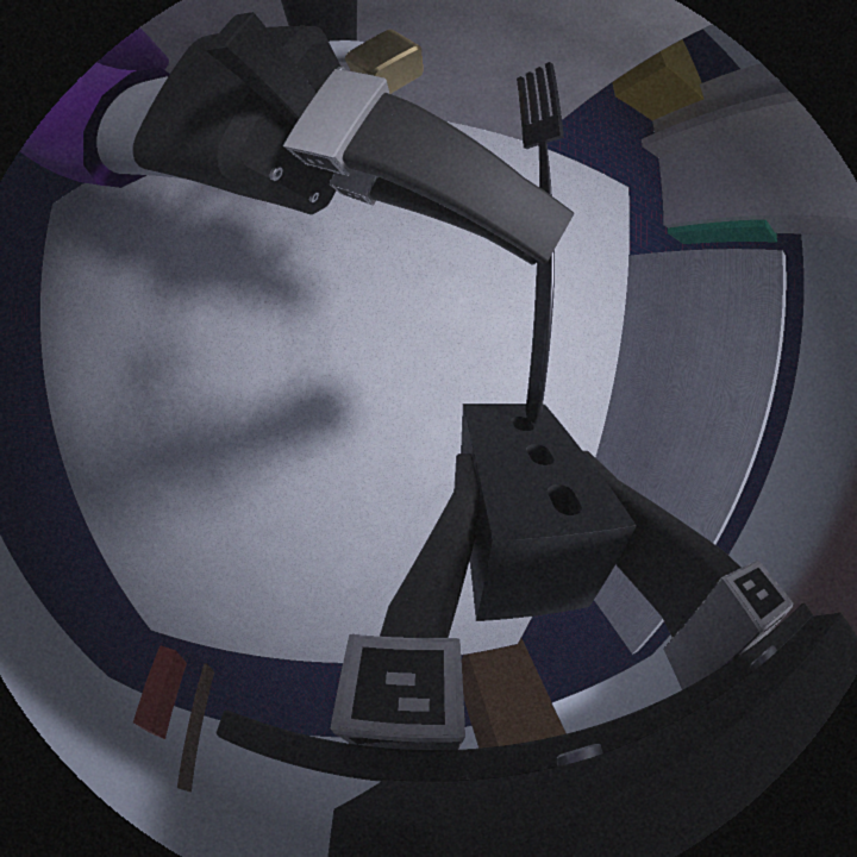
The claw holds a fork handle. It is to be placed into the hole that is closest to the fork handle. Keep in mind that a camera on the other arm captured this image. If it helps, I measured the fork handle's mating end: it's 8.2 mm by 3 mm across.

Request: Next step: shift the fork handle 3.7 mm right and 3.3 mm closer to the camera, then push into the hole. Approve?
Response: Not yet. That move goes the wrong way. Roll the fork handle 28° clockwise, as seen from its tail end. Shift the fork handle 3.7 mm left and 3.3 mm closer to the camera. Then slide it straight in.
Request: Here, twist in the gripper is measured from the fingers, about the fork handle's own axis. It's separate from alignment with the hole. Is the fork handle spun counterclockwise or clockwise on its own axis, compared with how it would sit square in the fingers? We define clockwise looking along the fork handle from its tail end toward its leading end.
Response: Counterclockwise
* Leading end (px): [532, 421]
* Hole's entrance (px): [522, 423]
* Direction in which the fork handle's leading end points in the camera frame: [0.01, 0.89, 0.45]
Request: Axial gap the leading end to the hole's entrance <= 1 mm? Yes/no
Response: Yes
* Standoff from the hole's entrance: 0.1 mm
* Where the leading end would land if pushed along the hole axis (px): [531, 421]
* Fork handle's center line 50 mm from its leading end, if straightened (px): [544, 293]
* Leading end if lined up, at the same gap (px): [522, 423]
